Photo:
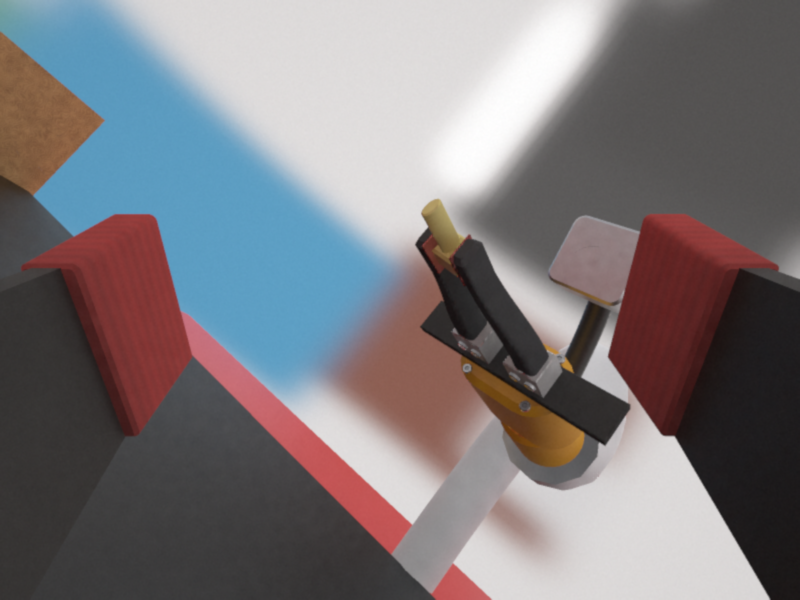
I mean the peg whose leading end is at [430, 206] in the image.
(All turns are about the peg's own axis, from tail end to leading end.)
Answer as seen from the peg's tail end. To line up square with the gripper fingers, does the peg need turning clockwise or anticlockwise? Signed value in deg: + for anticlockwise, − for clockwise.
-9

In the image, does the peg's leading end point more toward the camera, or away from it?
Toward

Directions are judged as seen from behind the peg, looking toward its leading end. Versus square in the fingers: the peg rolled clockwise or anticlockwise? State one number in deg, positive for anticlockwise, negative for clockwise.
9

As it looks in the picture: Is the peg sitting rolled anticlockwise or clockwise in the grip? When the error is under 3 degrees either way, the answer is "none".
Clockwise
